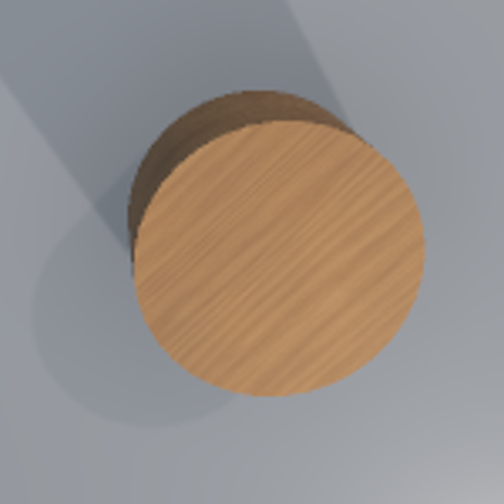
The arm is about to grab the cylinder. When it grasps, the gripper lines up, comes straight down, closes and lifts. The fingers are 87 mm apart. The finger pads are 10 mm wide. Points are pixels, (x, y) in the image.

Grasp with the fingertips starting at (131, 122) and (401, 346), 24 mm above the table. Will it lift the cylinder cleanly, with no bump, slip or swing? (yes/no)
yes
